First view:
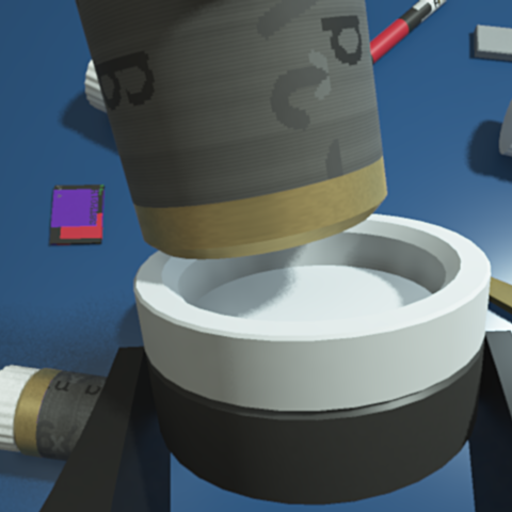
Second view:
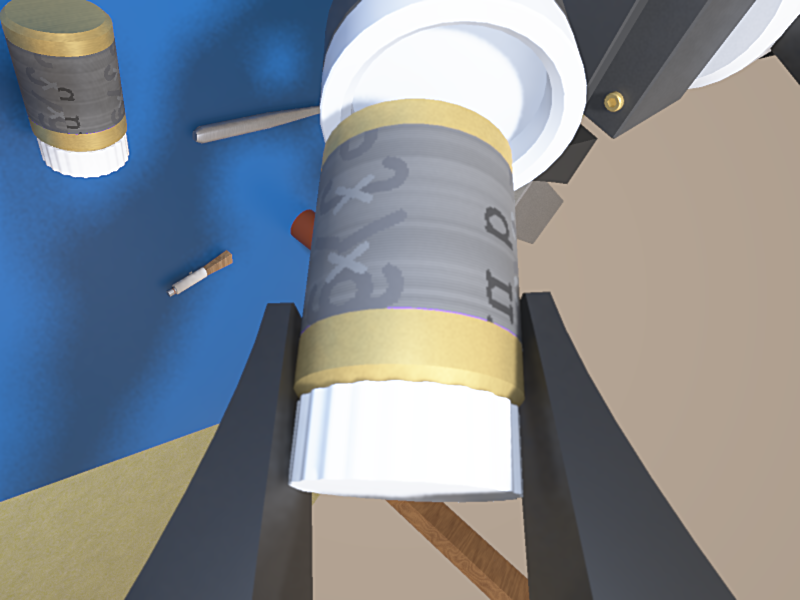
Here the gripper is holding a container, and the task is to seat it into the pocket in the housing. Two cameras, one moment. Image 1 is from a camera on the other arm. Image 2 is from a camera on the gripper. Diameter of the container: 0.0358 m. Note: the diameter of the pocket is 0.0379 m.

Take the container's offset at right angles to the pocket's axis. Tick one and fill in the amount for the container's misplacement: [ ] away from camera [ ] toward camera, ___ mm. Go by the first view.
Away from camera, 6 mm

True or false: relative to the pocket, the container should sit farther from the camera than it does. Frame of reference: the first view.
False

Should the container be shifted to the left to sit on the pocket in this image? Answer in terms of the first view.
No

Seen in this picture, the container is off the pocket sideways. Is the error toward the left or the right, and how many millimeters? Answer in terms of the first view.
Toward the left, 6 mm

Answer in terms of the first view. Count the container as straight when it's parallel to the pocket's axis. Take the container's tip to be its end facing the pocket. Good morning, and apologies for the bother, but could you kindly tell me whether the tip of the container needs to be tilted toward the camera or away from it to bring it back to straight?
Away

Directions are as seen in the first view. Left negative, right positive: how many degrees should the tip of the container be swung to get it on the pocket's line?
-7°

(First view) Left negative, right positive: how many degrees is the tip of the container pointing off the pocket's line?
7°

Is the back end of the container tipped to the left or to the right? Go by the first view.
left
